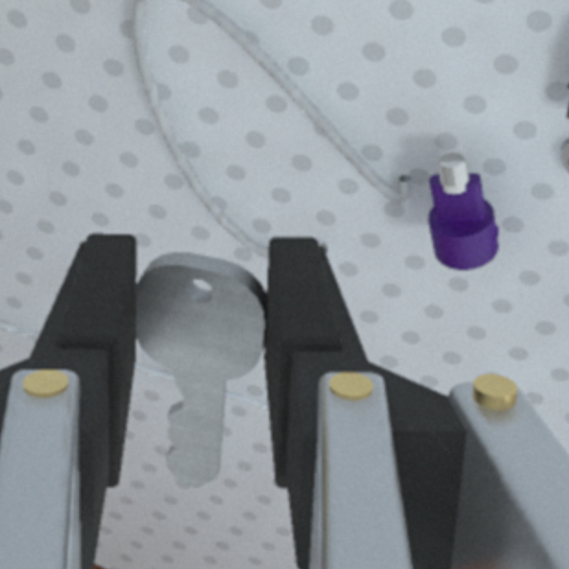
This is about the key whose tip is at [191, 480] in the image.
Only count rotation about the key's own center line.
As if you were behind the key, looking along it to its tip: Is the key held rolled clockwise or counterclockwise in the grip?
Clockwise

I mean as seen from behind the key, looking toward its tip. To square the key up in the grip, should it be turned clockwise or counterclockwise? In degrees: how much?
16° counterclockwise

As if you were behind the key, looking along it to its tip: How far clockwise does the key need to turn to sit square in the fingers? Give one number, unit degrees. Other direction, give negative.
-16

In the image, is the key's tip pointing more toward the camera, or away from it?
Away
